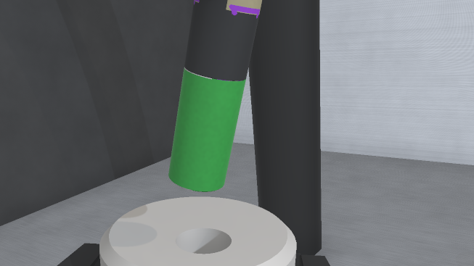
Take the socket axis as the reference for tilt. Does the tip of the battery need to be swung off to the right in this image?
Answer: Yes.
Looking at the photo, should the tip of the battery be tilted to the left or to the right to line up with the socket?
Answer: To the right.
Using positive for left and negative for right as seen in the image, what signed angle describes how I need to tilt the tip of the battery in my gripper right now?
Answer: -8.9°
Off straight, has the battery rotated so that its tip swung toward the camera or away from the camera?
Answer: Away from the camera
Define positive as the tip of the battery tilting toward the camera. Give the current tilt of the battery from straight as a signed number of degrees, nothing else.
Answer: -6.0
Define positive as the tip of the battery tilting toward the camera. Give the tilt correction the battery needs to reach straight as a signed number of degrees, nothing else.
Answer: 6.0
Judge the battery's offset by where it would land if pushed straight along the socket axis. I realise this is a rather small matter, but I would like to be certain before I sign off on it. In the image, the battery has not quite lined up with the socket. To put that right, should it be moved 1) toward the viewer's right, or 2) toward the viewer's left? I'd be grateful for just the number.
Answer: 1
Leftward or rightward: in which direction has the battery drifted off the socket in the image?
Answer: Leftward
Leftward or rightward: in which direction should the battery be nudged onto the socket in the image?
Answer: Rightward
